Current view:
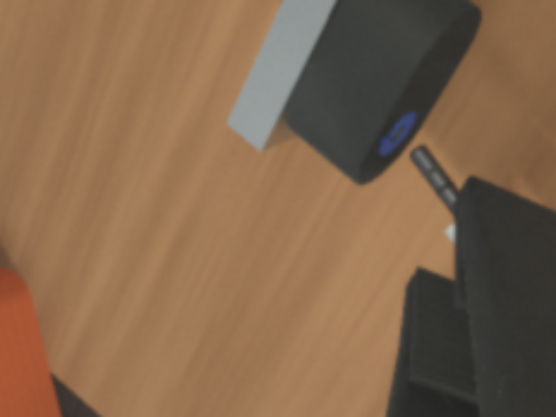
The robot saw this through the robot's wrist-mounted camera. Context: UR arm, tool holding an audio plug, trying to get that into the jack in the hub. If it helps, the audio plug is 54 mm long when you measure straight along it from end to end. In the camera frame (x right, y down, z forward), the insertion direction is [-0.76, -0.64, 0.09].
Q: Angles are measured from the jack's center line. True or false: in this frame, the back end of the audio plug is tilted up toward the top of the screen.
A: False
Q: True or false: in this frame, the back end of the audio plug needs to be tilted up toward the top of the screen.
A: True
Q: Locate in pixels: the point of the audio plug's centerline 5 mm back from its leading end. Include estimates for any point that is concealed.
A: (433, 172)
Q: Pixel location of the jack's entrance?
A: (397, 133)
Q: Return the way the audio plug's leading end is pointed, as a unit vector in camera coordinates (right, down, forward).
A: [-0.60, -0.80, -0.05]
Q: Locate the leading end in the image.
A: (415, 148)
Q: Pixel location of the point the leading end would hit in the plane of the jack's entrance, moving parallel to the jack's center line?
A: (397, 134)
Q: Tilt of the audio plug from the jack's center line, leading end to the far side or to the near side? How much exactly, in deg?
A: Hard to tell from this view: probably between 20.0 degrees to the near side and 8.0 degrees to the far side. A closer look or another angle would help.
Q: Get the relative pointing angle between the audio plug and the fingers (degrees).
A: 63.6
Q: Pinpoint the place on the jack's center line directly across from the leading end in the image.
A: (415, 148)
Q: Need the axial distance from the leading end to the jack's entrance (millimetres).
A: 4
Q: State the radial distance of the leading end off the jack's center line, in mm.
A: 0
